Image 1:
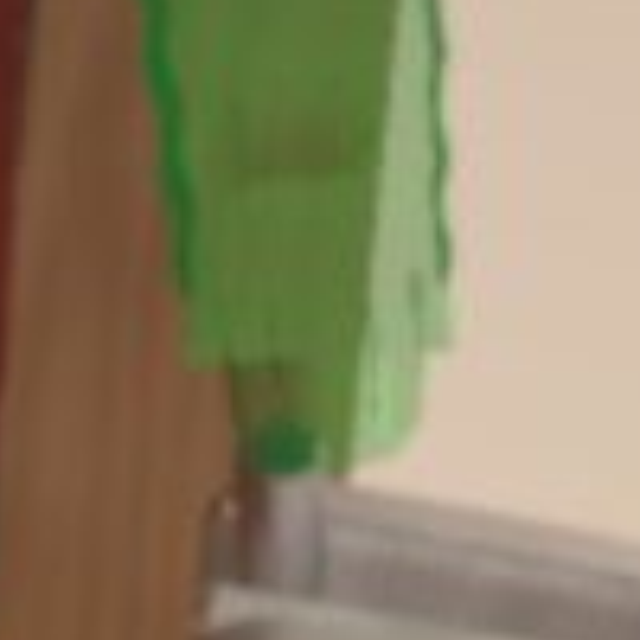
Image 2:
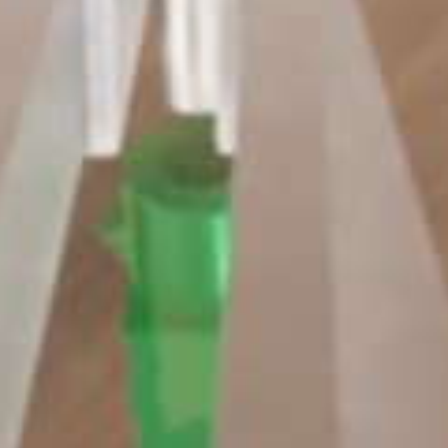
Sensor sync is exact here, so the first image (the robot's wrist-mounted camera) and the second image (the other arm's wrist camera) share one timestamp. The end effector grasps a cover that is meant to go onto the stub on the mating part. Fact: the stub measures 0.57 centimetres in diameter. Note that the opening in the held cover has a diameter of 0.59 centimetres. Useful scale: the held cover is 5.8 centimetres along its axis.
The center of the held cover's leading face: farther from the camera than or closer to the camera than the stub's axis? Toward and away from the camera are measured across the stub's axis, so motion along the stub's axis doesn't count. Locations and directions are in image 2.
closer

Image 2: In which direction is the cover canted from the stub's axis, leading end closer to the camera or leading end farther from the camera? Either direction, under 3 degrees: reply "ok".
closer

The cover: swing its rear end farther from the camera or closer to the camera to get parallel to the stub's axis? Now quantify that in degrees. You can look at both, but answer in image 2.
closer, 4 degrees
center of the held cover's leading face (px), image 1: x=327, y=408
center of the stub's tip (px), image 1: x=279, y=450
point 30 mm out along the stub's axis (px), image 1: x=279, y=39
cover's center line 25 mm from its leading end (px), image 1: x=299, y=64
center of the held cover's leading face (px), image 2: x=201, y=161
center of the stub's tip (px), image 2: x=201, y=95
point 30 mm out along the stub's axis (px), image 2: x=219, y=425
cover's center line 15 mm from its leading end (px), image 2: x=213, y=320
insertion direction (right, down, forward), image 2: [-0.03, -0.90, -0.43]
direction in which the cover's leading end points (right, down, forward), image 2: [-0.05, -0.87, -0.50]
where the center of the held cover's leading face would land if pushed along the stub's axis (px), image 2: x=199, y=117
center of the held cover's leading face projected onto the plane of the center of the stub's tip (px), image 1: x=326, y=452
